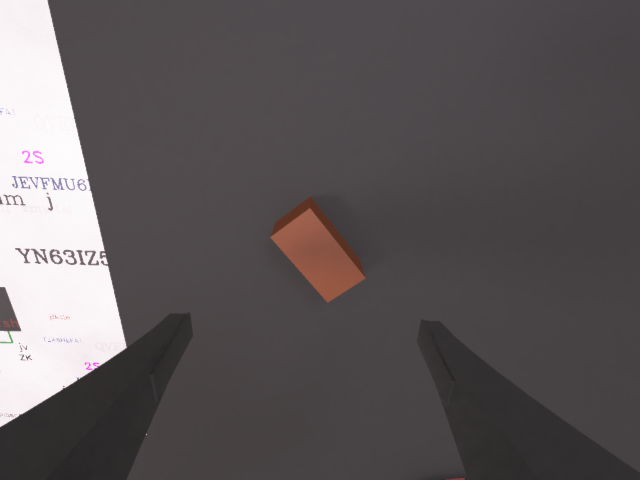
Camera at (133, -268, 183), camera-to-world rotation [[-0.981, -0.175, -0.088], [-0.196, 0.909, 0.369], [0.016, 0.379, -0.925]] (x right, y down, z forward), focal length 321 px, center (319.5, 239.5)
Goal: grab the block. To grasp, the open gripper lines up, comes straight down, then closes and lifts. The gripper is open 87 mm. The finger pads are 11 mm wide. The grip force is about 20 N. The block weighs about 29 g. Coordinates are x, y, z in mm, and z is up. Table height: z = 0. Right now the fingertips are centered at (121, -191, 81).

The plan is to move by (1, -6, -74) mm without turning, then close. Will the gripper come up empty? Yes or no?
No
